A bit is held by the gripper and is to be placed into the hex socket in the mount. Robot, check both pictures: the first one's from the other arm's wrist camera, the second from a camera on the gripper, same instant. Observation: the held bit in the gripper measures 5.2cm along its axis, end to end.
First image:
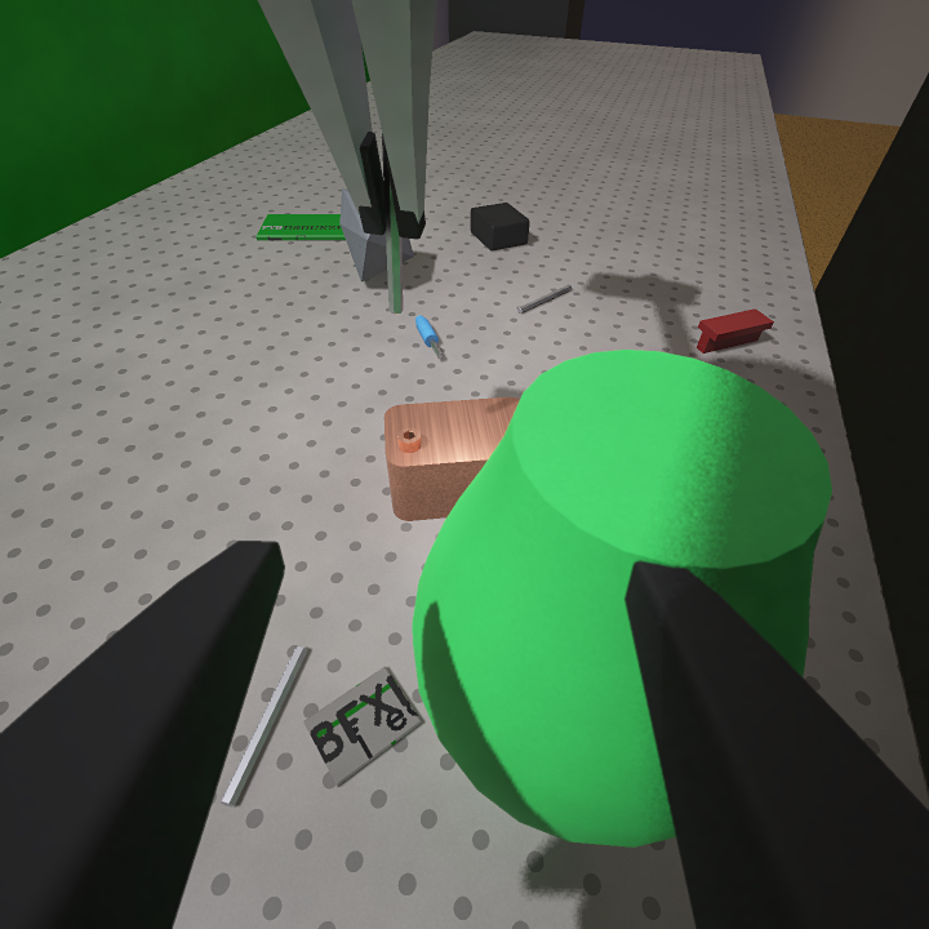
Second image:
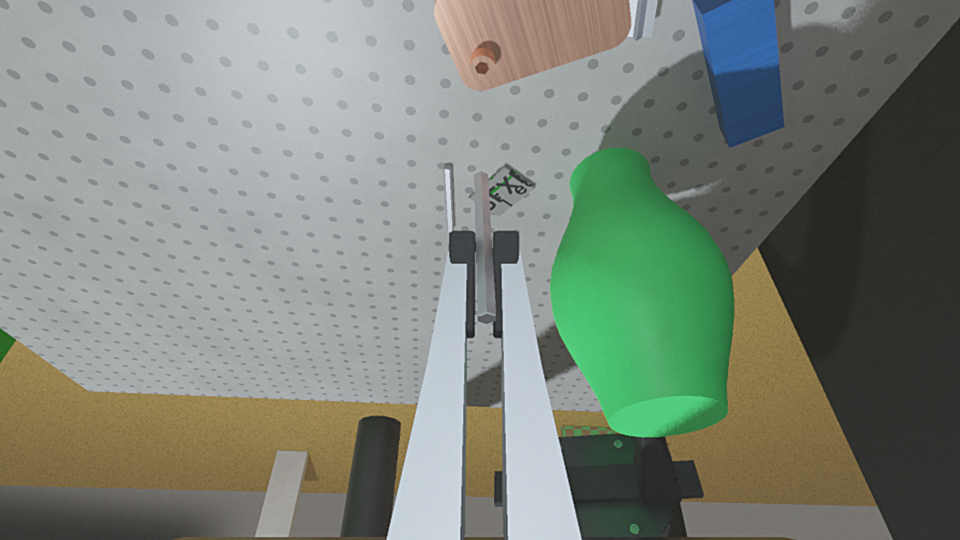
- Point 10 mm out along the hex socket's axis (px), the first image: (407, 417)
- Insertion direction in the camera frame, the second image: [0.00, -0.79, 0.61]
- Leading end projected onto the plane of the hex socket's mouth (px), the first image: (407, 437)
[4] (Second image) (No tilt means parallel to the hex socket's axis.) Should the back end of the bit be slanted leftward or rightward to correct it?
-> It should be slanted leftward.
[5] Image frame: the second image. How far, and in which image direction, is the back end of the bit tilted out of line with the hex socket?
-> 2° to the right
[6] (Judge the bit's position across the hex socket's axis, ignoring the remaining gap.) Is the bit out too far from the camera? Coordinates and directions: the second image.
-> Yes
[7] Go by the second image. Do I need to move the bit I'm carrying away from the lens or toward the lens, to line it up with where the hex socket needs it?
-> I need to move it toward the lens.
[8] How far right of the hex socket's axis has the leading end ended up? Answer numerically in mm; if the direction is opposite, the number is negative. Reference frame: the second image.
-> -0.2
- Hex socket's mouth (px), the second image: (482, 68)
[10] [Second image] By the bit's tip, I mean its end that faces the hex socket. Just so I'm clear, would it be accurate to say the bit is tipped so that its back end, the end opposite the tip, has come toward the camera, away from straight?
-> Yes
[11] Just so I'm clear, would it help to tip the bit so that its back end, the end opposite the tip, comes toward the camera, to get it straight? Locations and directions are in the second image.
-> No
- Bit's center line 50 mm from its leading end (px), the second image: (486, 310)
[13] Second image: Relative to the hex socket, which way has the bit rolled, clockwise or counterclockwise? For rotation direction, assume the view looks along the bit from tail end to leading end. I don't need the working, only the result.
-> Clockwise
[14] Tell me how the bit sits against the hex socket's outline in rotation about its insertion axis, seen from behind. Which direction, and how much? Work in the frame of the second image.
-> Clockwise, 20 degrees
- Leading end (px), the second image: (480, 177)
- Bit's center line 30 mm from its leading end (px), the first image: (393, 218)
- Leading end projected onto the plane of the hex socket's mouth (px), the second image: (481, 72)
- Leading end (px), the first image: (396, 311)
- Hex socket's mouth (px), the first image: (409, 435)
